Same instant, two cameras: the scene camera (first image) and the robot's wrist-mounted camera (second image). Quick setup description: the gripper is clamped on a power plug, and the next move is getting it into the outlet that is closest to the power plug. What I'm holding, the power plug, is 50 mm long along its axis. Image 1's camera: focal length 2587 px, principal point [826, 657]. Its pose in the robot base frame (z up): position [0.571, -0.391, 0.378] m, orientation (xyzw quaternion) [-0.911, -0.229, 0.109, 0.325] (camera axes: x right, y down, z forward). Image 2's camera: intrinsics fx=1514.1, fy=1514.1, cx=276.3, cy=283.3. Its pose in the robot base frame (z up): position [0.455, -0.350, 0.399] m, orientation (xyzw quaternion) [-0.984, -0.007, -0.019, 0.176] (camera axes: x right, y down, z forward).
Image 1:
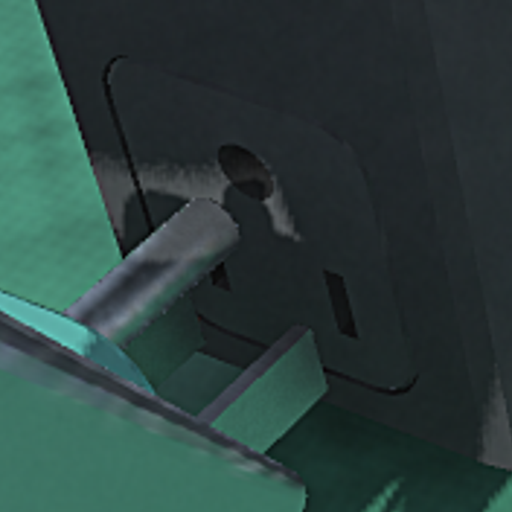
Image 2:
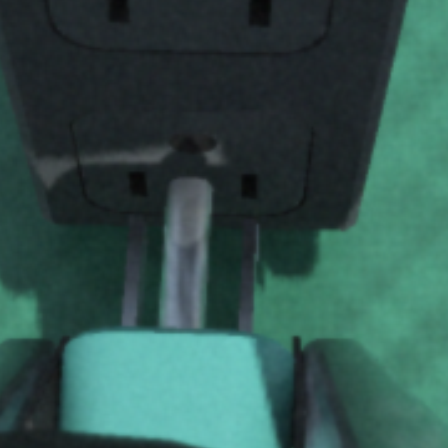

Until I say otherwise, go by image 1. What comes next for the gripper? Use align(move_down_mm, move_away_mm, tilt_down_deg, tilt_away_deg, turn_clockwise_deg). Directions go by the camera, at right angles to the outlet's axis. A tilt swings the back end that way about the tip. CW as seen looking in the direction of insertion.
align(-1.3, -1.4, 2, 0, 2)

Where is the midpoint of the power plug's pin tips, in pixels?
[237, 280]

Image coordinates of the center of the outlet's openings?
[262, 231]

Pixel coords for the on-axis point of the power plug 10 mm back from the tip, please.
[152, 356]

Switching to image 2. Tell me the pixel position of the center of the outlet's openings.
[193, 166]

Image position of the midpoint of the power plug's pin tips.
[192, 206]

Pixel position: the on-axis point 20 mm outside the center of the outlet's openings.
[188, 338]

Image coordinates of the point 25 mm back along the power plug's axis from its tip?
[179, 423]

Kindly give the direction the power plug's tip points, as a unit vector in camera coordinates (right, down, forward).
[0.03, -0.93, 0.37]

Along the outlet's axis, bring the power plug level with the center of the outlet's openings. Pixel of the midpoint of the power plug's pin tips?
[193, 173]

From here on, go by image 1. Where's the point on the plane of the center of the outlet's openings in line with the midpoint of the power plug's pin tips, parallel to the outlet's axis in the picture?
[267, 250]
